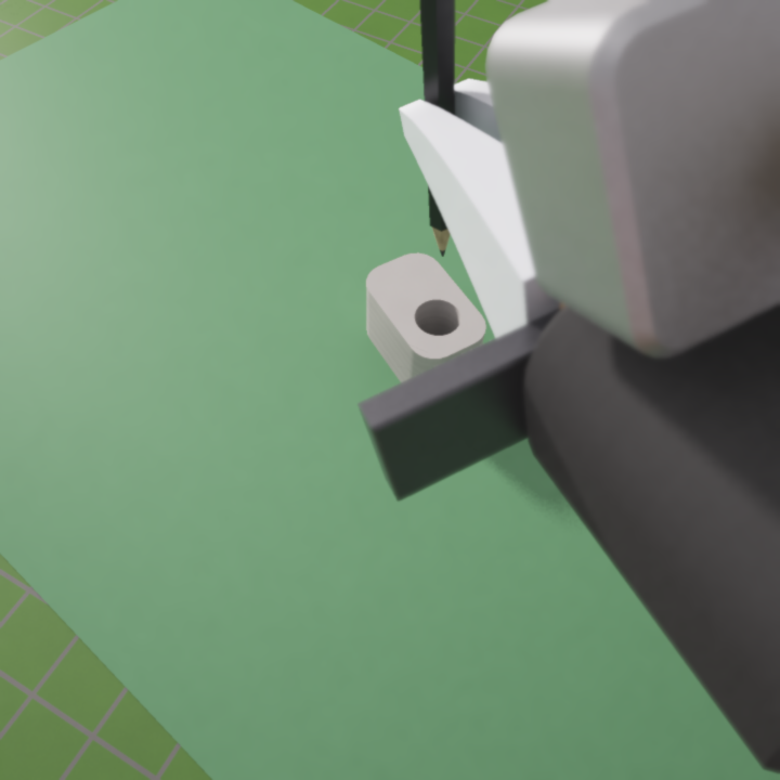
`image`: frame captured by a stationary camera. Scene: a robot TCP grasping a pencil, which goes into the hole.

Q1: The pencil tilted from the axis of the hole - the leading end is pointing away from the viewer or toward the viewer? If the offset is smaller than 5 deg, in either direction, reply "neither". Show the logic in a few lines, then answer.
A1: Leading end at (442, 255)
50 mm back along its center line: (440, 133)
If it were straight, that would be at (459, 112)
The difference has a component of 20.4 px toward the viewer
At about 2.64 px/mm, that's 20.4 / 2.64 = 7.7 mm
Its back end leans asin(7.7 / 50) = 9° that way, so its leading end points away from the viewer
=> Away
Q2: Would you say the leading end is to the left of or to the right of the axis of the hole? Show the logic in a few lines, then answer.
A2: Leading end at (442, 255), hole at (437, 317)
Gap along the axis ≈ 29.6 mm
Pushed straight in, it lands at (435, 317)
Its miss has a component of 2.0 px to the left
Scale that way ≈ 2.99 px/mm
Offset = 2.0 / 2.99 = 0.7 mm
=> Left
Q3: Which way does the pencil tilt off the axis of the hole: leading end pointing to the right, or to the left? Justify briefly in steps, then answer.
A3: Leading end at (442, 255)
50 mm back along its center line: (440, 133)
If it were straight, that would be at (459, 112)
The difference has a component of 16.1 px to the left
At about 4.14 px/mm, that's 16.1 / 4.14 = 3.9 mm
Its back end leans asin(3.9 / 50) = 4° that way, so its leading end points to the right
=> Right
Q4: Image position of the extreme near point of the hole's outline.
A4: (435, 335)
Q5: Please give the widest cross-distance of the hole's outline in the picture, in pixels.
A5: 46 px
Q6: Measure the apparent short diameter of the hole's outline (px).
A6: 36 px
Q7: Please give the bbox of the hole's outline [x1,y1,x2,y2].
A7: [414, 299, 460, 335]
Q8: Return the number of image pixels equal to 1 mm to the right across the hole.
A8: 3.0
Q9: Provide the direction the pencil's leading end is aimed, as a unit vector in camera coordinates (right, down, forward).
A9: [0.08, 0.42, 0.91]
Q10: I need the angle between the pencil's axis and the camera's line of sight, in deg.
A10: 35 deg
